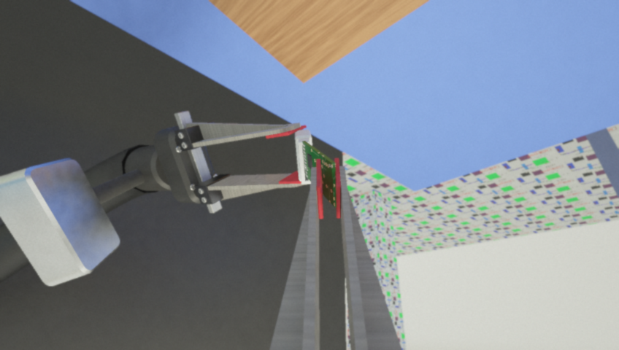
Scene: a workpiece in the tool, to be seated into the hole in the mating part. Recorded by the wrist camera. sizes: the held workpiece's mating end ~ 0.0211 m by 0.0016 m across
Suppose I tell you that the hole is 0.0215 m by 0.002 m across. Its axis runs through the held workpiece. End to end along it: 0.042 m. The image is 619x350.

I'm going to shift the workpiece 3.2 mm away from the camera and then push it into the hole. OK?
Not yet. Tilt the workpiece's tail end 16 degrees left, pivoting on its tip. Then make that move, and slide it straight in.
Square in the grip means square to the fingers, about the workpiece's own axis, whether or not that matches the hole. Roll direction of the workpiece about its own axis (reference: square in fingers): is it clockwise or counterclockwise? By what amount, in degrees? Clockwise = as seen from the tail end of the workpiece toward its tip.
Counterclockwise, 2 degrees
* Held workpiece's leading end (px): [305, 158]
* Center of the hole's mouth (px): [305, 163]
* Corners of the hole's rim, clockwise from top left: [302, 145], [305, 145], [308, 180], [305, 180]
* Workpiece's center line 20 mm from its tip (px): [317, 169]
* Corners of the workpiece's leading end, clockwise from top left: [302, 141], [304, 140], [308, 175], [305, 176]
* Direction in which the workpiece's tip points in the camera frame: [-0.32, -0.33, 0.89]
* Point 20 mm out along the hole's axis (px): [306, 176]
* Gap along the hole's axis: 1.2 mm
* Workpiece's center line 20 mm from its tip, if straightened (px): [306, 171]
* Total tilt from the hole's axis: 16 degrees
